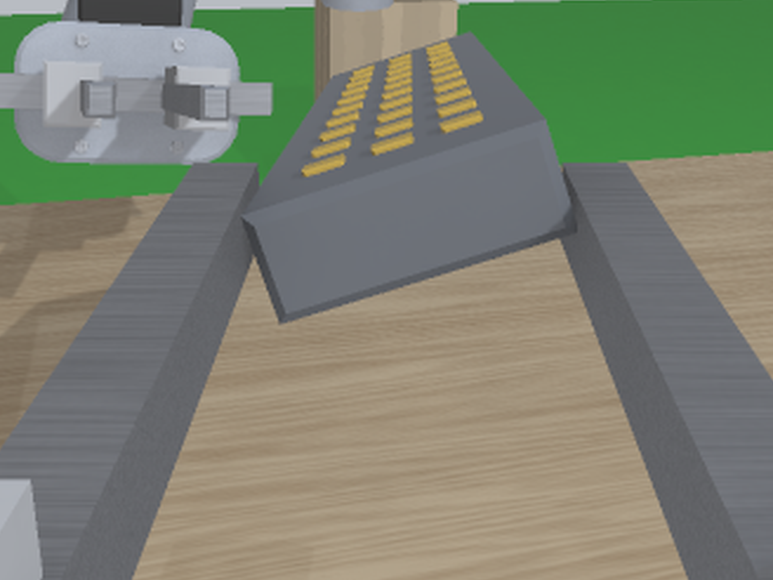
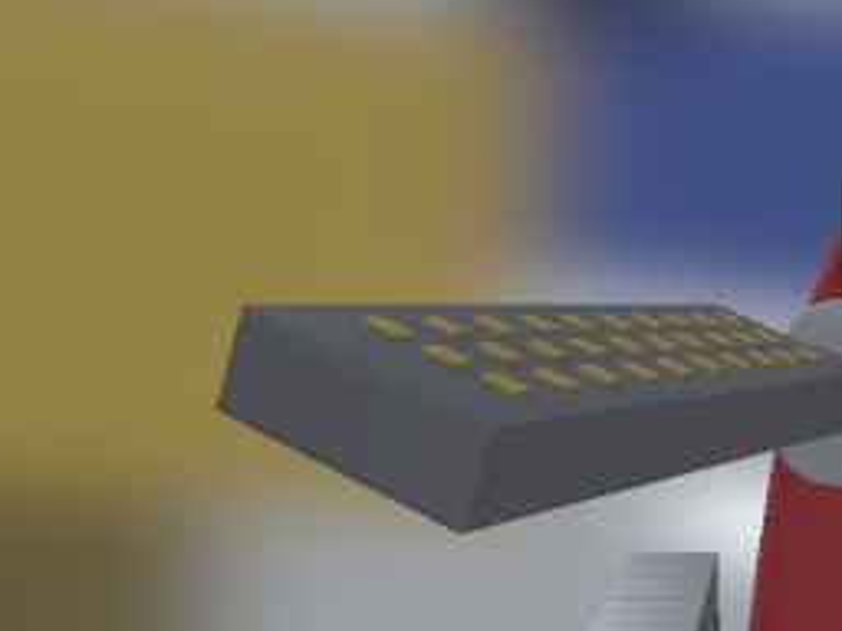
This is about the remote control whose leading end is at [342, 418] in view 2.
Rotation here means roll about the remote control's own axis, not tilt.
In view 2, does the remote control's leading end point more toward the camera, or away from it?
Toward

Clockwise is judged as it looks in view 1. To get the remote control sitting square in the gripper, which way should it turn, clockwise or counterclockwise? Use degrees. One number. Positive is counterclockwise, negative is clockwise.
-18

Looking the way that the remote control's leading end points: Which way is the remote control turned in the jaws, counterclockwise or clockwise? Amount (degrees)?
18° counterclockwise

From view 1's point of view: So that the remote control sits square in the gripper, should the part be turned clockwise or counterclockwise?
Clockwise

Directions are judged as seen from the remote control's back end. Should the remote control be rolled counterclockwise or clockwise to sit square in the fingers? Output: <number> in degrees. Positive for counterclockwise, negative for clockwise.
-18
